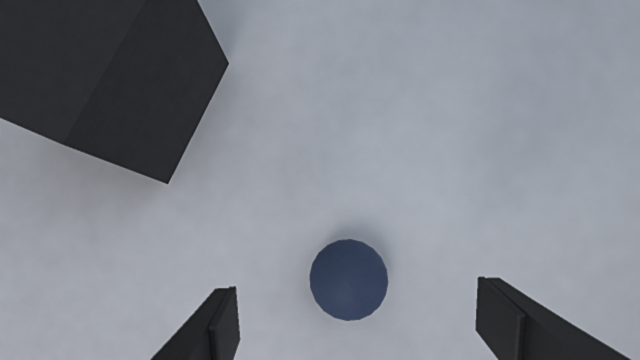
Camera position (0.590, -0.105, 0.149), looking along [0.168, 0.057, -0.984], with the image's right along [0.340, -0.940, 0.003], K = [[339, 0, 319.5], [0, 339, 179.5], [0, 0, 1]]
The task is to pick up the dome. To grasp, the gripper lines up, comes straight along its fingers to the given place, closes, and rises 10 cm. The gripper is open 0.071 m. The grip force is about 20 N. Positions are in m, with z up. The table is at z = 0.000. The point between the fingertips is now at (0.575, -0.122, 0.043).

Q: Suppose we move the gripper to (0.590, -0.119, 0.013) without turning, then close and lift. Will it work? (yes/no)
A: no

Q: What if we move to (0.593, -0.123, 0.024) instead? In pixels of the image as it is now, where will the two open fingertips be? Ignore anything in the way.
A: (272, 253) and (468, 245)

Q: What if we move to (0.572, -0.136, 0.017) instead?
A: (285, 319) and (476, 311)
